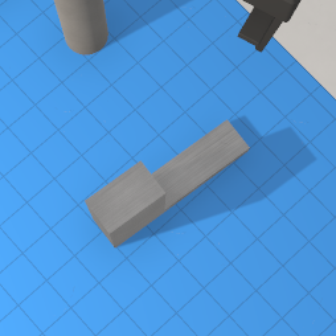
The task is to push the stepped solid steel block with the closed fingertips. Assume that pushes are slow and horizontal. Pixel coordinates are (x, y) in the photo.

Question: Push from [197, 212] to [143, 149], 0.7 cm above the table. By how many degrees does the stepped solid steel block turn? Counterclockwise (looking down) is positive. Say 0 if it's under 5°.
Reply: 51
